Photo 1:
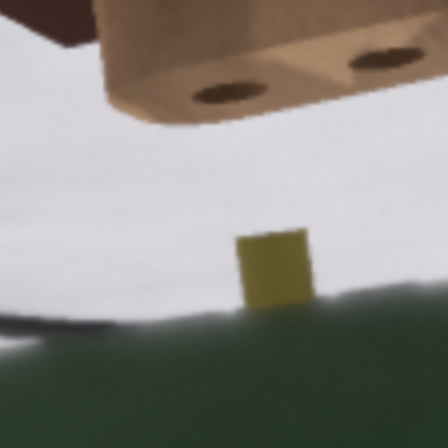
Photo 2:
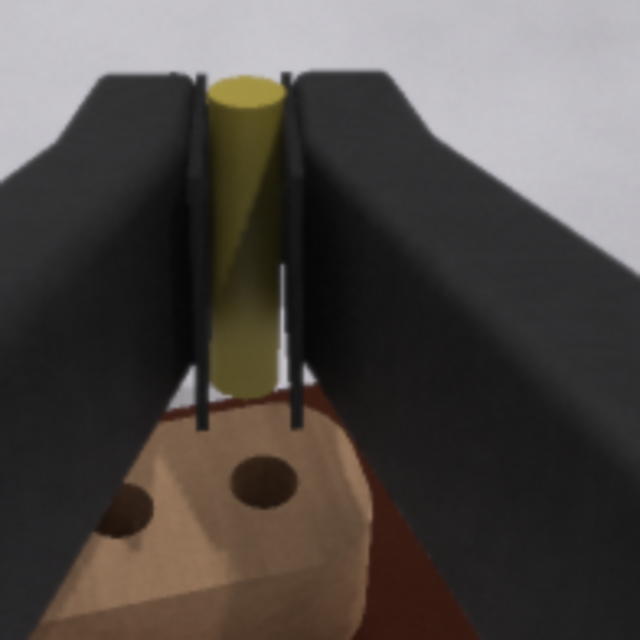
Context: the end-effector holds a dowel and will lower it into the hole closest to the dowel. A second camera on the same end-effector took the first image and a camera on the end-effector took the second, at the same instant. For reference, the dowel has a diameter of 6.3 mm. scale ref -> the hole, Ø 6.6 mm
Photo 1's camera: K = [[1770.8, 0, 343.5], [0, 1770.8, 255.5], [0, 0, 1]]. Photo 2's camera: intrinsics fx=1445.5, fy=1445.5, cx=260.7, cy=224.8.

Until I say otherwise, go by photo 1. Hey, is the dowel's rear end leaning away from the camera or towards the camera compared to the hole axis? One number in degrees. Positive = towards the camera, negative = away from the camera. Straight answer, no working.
-10
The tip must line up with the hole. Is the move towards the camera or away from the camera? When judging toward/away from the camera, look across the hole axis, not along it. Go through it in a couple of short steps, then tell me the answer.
Photo 1: tip at [270, 232], hole at [229, 93]
Photo 2: tip at [245, 378], hole at [264, 481]
Let g be the gap along the axis, d the offset away from photo 1's camera, and s the offset to the right in photo 1
s ≈ 1.8 mm
In photo 1 it looks 12.3 mm out along the axis: 0.97 g + 0.25 d = 12.3
In photo 2 it looks 9.3 mm out along the axis: 0.64 g + 0.76 d + 0.04 s = 9.3
Solving: g = 12.2 mm, d = 1.9 mm
Answer: towards
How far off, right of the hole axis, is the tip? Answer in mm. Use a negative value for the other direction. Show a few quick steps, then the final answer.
Tip at [270, 232], hole at [229, 93]
Gap along the axis ≈ 12.2 mm
Pushed straight in, it lands at [251, 95]
Its miss has a component of 21.1 px right
Scale that way ≈ 11.61 px/mm
Offset = 21.1 / 11.61 = 1.8 mm
Answer: 1.8
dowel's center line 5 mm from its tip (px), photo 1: [278, 290]
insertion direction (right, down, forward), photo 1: [-0.14, -0.98, 0.15]
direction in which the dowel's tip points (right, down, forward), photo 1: [-0.14, -0.99, -0.02]
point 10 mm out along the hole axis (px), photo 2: [263, 410]
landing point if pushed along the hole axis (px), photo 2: [246, 466]
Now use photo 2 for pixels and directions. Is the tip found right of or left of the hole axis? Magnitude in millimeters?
left, 1.7 mm
